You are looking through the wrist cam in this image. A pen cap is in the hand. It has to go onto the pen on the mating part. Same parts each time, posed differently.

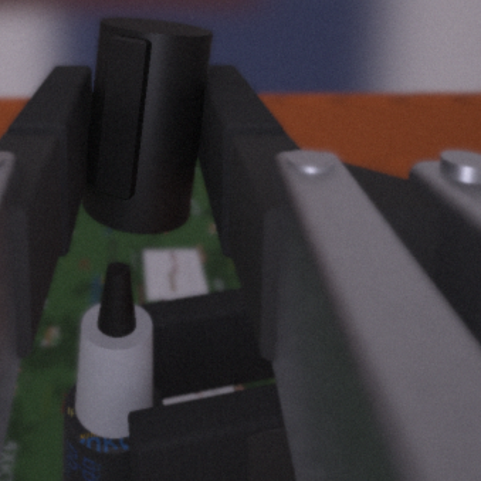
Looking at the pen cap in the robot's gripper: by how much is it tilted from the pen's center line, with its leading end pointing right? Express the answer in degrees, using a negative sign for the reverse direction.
-4
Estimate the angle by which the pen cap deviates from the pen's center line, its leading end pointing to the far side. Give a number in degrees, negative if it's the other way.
0
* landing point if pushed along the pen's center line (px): [133, 266]
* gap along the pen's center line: 12 mm

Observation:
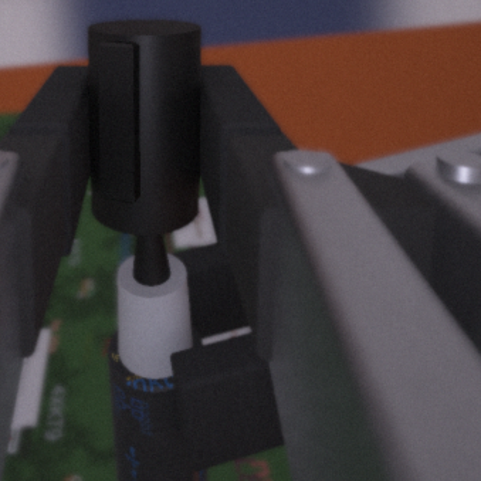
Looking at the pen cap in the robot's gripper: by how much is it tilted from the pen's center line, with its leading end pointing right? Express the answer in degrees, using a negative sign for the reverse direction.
-3
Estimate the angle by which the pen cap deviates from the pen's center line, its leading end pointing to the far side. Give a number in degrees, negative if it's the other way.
-4
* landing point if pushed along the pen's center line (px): [146, 226]
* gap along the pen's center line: 4 mm

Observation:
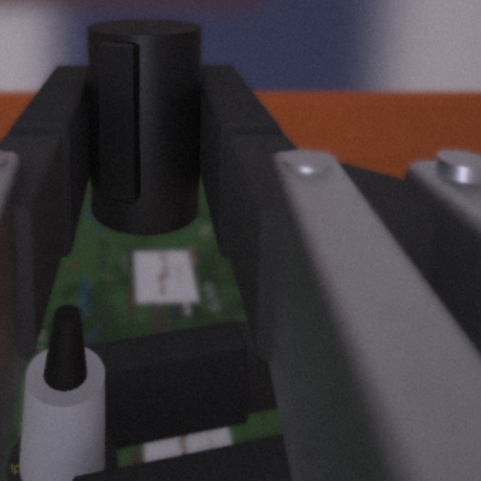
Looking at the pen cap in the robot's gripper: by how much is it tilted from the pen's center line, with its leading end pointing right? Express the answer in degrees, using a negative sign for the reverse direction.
+3
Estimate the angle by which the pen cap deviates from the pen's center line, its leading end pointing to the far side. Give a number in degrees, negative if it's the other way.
0
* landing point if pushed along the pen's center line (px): [141, 275]
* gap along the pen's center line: 13 mm

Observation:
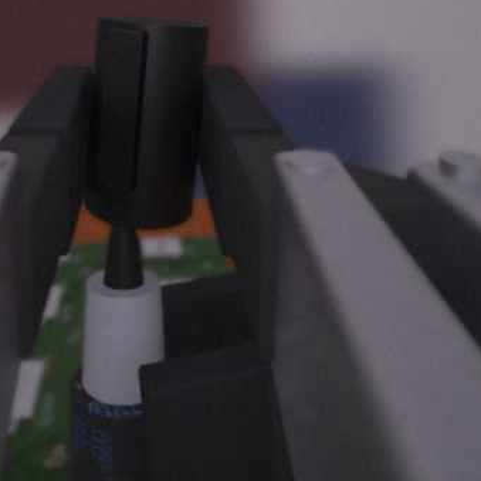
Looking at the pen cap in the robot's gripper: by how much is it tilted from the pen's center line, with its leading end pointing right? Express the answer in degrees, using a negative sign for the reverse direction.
-5
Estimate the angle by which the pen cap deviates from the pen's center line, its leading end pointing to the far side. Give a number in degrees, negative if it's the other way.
+7
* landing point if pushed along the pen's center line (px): [137, 218]
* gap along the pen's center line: 2 mm
